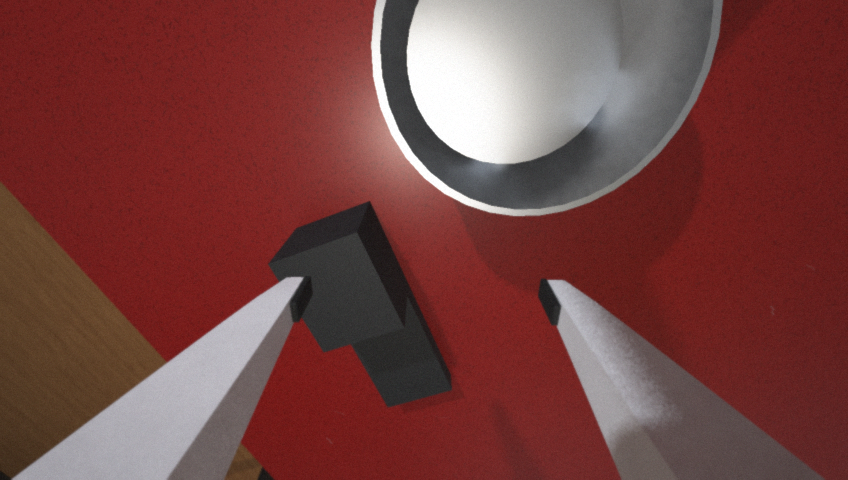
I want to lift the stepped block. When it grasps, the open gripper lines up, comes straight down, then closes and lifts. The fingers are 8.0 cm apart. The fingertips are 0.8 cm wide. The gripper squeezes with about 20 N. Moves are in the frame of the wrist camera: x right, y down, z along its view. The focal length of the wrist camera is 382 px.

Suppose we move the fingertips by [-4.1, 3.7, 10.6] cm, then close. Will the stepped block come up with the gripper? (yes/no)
yes

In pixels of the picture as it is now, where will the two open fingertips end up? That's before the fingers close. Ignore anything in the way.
[296, 323] and [423, 324]

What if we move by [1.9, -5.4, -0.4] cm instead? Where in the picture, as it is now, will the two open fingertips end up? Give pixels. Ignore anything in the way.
[363, 128] and [596, 130]

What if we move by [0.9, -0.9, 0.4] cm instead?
[340, 257] and [560, 260]

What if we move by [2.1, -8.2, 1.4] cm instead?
[376, 69] and [582, 70]

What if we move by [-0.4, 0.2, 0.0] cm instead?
[301, 290] and [528, 292]
